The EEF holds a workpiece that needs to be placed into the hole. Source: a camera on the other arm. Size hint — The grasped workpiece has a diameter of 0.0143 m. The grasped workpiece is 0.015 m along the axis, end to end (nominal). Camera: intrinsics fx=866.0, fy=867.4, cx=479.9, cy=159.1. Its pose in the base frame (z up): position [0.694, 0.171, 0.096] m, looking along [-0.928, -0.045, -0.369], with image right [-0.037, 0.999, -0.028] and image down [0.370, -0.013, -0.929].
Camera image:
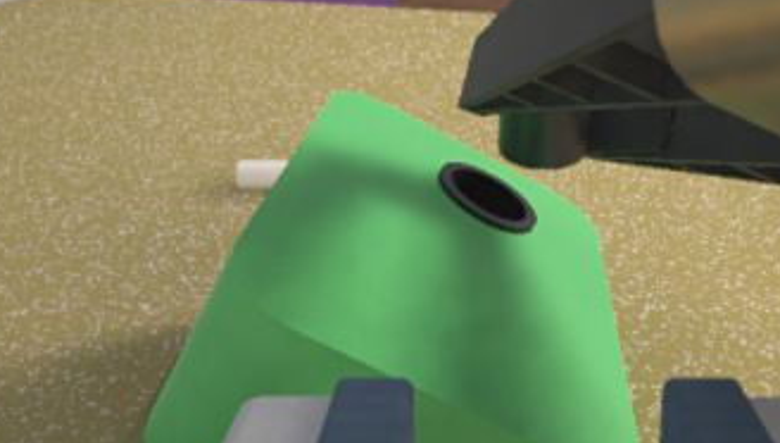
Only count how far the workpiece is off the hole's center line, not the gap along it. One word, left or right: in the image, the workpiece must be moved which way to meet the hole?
left
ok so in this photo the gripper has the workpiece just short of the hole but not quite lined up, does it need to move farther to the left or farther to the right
farther to the left
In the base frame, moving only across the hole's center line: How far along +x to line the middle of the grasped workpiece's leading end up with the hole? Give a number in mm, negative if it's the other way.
-2
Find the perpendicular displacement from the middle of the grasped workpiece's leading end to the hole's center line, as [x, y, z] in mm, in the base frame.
[-2.4, -2.5, 1.5]
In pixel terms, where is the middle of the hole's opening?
(489, 194)
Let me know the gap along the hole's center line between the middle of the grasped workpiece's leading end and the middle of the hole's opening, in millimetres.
12 mm
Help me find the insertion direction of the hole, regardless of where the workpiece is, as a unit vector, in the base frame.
[0.00, -0.50, -0.86]
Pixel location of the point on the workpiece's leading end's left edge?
(499, 139)
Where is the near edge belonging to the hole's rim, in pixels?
(480, 208)
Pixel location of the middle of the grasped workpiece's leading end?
(542, 147)
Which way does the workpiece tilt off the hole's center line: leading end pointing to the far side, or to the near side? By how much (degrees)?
far side, 16 degrees
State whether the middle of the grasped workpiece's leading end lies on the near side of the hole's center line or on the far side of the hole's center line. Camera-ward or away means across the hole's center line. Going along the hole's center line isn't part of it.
near side
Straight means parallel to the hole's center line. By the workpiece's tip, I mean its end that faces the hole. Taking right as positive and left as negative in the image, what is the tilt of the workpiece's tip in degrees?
26°
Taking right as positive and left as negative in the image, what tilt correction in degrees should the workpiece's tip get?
-26°
